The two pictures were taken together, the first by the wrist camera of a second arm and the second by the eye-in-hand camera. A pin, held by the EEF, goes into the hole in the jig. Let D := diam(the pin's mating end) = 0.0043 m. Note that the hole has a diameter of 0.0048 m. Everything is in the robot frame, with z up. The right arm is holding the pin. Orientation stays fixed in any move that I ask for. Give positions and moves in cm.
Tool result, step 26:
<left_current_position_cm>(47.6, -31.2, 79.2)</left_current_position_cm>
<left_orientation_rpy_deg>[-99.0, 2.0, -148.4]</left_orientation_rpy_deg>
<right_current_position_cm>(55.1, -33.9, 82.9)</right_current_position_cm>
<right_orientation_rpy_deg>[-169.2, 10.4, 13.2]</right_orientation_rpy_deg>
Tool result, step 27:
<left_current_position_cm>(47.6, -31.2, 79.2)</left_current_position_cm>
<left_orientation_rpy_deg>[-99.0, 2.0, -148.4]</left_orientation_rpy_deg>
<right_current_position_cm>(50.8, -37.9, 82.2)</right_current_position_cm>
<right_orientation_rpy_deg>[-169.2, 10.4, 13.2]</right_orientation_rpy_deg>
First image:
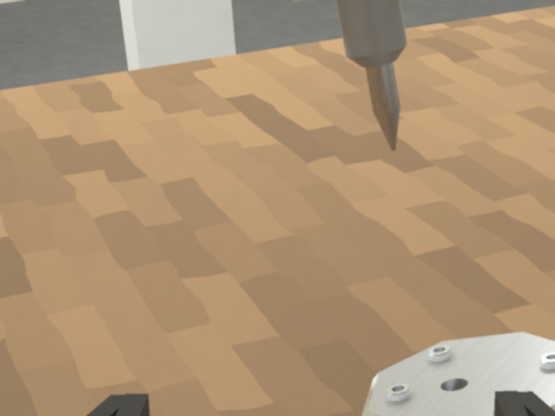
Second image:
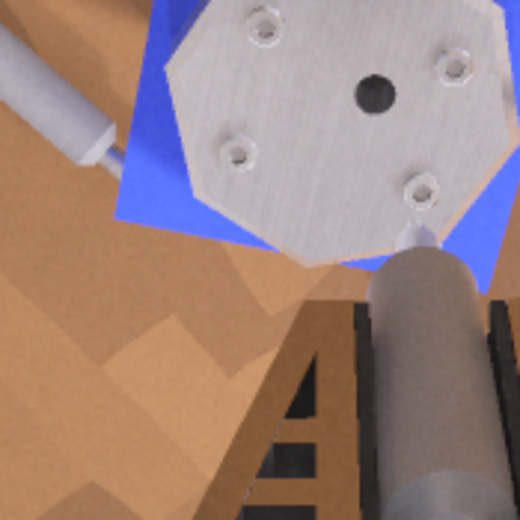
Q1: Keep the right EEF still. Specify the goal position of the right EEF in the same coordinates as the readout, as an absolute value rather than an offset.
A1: (50.8, -37.9, 82.2)
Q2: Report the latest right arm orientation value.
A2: [-169.2, 10.4, 13.2]
